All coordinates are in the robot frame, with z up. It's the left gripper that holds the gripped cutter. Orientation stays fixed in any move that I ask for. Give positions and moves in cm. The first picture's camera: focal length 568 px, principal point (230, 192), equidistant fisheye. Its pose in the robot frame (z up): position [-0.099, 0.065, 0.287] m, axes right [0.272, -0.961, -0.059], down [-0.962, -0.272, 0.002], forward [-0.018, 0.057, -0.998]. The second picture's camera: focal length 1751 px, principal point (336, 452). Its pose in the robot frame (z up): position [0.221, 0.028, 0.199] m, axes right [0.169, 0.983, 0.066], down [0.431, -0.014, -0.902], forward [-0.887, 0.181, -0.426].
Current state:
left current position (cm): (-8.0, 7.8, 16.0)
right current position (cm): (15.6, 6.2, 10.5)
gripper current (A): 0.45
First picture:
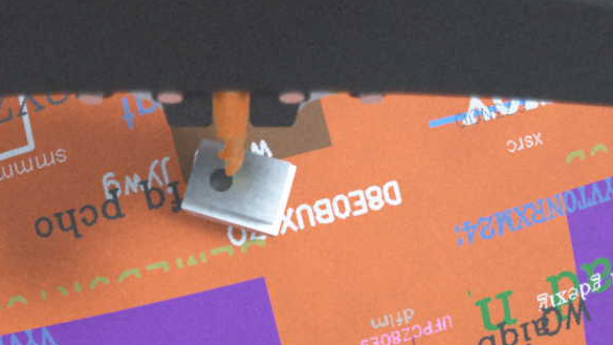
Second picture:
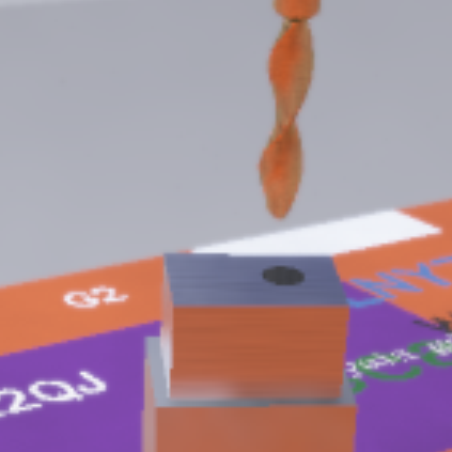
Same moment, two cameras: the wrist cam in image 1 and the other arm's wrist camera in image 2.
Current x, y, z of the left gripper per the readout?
(-8.0, 7.8, 16.0)

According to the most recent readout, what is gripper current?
0.45 A
